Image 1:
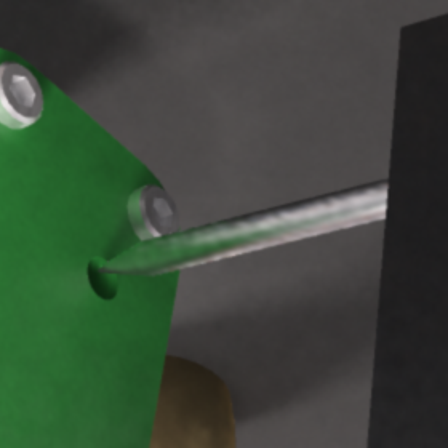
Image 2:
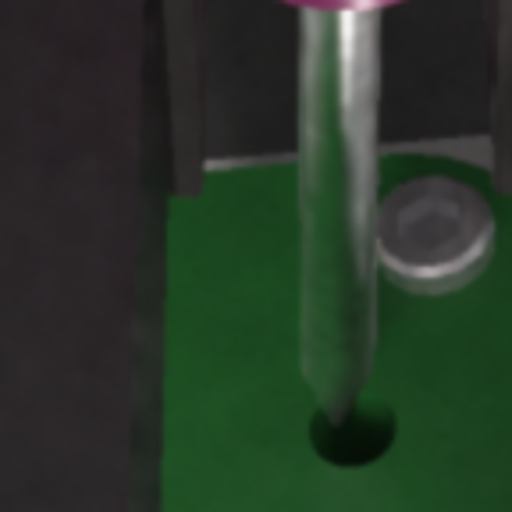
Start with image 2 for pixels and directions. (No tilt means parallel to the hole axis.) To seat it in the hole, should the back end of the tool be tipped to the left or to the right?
left

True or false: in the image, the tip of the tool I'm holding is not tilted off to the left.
False

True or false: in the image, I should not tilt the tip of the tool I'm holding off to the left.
True

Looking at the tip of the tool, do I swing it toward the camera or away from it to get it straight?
Toward

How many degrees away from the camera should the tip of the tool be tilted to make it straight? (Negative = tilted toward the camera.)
-2°

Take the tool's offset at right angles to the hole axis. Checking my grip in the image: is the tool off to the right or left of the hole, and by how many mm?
Left, 1 mm

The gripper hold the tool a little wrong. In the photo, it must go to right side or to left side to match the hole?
Right side
